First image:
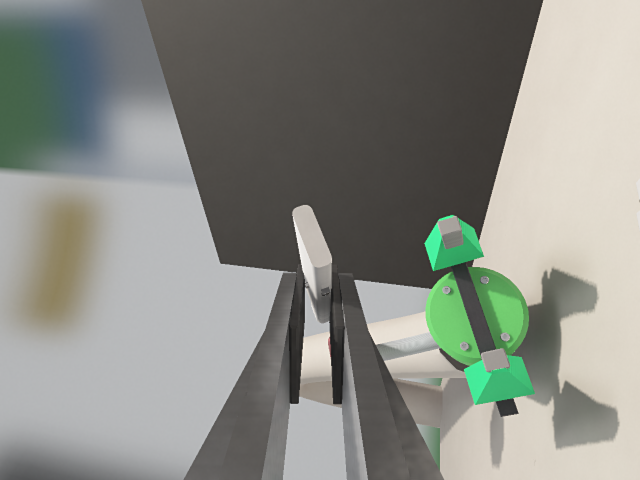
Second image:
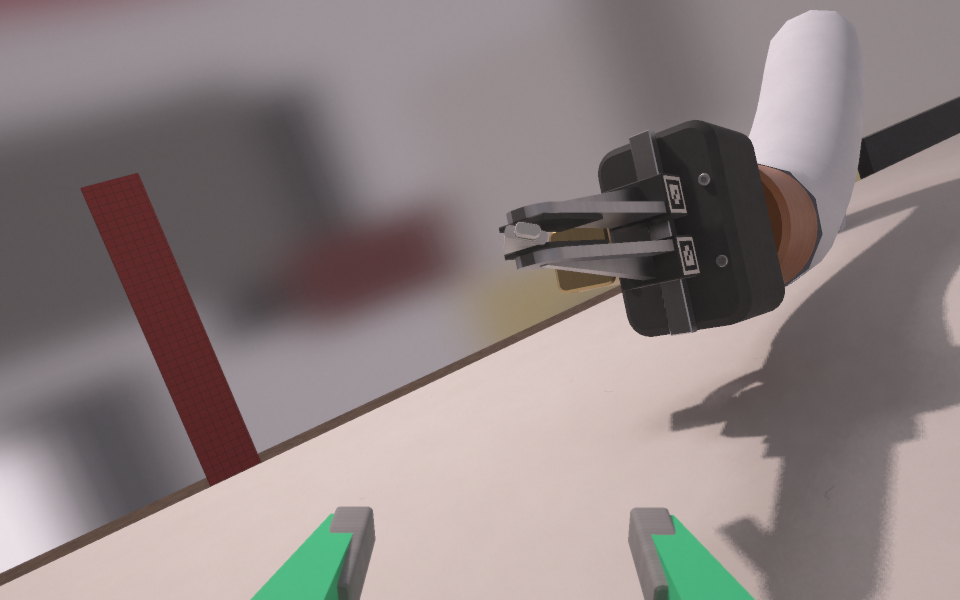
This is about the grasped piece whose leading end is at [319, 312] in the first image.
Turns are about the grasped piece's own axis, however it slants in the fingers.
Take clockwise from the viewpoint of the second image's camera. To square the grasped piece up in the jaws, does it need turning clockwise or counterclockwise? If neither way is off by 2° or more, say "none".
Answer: Counterclockwise

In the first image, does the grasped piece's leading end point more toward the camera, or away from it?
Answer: Away

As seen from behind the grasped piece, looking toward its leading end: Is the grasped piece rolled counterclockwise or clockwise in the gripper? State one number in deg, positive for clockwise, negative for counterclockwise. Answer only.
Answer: -21

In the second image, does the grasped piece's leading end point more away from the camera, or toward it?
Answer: Toward
